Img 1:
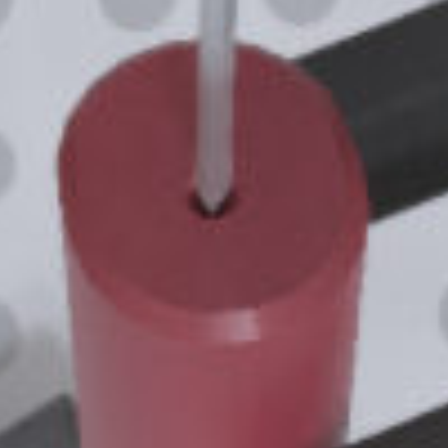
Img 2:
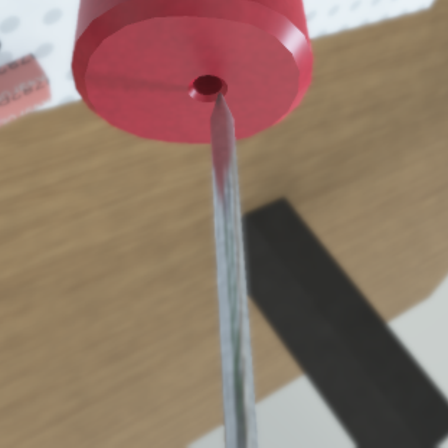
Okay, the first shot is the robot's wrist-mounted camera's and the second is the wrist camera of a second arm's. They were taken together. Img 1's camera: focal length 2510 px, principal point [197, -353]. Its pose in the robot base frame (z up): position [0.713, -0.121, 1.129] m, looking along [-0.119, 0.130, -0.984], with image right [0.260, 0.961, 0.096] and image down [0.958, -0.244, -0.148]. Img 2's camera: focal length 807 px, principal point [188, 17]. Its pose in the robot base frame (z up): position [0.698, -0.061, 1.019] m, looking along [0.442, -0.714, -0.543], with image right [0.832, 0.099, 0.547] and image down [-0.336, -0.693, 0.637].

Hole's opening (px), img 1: [211, 194]
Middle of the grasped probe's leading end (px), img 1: [211, 210]
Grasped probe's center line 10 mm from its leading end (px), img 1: [214, 114]
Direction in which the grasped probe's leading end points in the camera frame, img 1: [-0.01, 0.66, 0.75]
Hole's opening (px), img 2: [207, 88]
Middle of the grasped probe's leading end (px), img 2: [220, 93]
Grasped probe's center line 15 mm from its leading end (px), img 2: [230, 264]
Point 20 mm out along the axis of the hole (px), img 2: [216, 335]
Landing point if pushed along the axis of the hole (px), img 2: [220, 92]
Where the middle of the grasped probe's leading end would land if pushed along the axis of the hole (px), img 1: [211, 211]
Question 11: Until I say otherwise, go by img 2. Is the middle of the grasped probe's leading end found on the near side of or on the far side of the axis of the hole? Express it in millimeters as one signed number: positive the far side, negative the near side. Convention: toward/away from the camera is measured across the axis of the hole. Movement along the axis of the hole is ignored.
0
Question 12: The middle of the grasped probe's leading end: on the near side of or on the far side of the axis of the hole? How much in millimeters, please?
0 mm
